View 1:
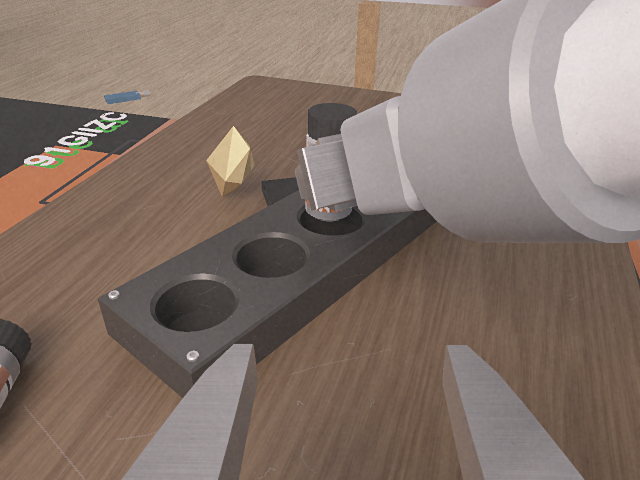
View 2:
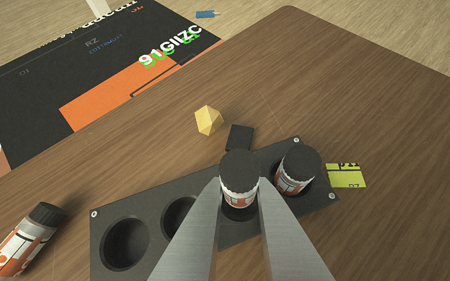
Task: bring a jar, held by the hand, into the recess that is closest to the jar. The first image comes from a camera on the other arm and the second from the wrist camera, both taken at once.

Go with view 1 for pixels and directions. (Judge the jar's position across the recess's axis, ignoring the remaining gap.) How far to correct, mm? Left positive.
-2 mm
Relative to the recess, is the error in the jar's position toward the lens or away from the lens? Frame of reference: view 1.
Away from the lens
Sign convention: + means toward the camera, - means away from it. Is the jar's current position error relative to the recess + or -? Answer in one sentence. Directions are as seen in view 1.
The error is -.
